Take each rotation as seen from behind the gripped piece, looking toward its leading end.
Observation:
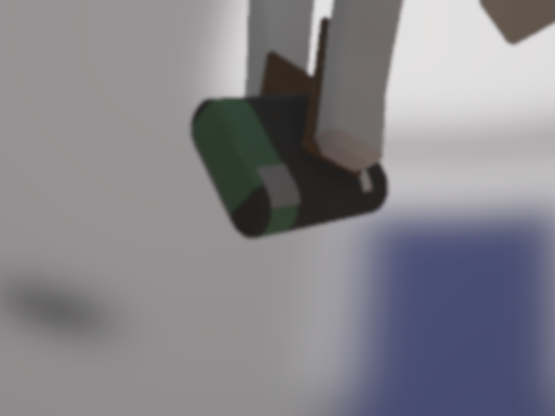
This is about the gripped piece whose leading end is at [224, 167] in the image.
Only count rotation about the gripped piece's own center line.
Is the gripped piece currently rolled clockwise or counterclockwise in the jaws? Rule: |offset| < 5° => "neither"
Clockwise
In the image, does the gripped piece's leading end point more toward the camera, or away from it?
Toward
